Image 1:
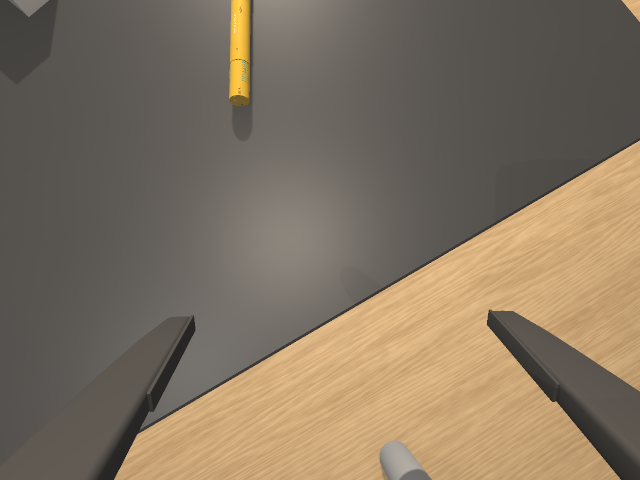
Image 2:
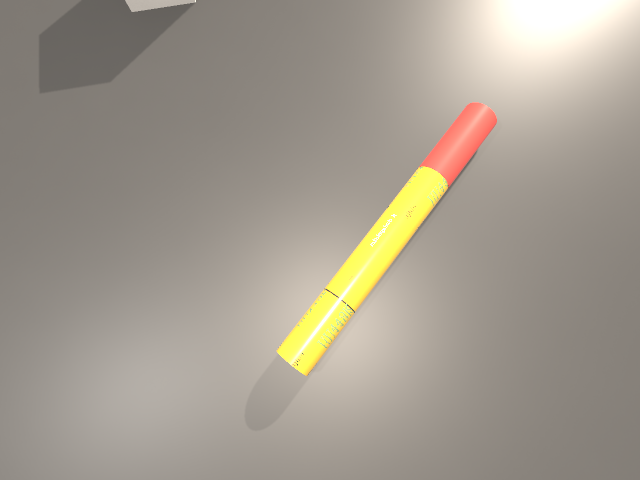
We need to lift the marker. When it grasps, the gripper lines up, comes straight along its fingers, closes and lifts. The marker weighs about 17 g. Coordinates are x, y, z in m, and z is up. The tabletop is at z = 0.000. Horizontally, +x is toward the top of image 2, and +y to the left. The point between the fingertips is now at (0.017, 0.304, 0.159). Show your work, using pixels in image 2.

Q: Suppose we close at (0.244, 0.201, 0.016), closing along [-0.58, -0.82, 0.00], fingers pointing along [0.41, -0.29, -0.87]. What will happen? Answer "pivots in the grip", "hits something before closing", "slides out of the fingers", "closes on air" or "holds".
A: Open fingertips: (307, 170) and (507, 301)
Their height above the table: 0.016 m
Way in: clear.
The fingers overlap it by 0.002 m from their tips.
They meet a corner or a slope.
That's too steep for friction to hold.
Answer: slides out of the fingers
